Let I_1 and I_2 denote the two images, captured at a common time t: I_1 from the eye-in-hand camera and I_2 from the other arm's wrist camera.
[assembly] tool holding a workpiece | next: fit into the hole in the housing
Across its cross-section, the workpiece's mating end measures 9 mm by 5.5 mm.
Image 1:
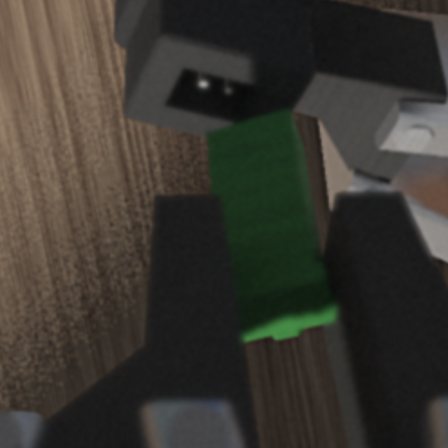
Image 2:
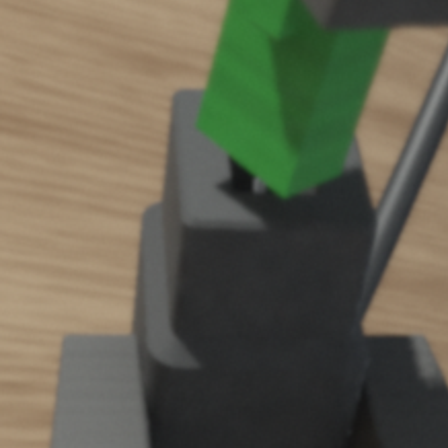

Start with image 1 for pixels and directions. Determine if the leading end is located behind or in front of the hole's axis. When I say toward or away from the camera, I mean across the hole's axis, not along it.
Behind
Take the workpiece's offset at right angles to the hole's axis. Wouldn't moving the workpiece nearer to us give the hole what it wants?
Yes
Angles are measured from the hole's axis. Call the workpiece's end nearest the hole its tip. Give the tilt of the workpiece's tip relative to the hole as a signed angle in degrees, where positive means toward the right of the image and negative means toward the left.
-3°
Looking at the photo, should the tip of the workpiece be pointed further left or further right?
It should be pointed further right.
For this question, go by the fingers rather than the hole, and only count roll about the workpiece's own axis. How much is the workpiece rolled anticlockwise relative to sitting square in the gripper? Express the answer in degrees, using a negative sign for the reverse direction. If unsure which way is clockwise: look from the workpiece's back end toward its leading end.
22
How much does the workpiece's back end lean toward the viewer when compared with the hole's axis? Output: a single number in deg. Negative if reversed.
6
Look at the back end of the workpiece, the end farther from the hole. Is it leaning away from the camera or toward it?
Toward it
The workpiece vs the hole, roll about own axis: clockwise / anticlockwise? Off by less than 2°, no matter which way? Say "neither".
Anticlockwise
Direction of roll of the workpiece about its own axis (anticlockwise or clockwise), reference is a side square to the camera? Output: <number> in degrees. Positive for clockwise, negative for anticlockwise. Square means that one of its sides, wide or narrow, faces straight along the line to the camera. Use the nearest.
-12
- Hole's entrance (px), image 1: [216, 97]
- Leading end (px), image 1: [254, 136]
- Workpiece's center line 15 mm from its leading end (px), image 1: [267, 240]
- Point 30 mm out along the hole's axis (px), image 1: [222, 337]
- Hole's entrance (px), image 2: [270, 152]
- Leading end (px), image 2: [265, 153]
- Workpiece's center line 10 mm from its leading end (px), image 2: [303, 30]
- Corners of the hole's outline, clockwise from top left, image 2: [222, 113], [305, 115], [321, 194], [232, 191]
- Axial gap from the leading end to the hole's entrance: 3 mm
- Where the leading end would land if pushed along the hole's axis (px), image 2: [260, 190]
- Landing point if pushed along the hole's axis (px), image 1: [253, 114]
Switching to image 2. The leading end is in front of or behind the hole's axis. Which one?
In front
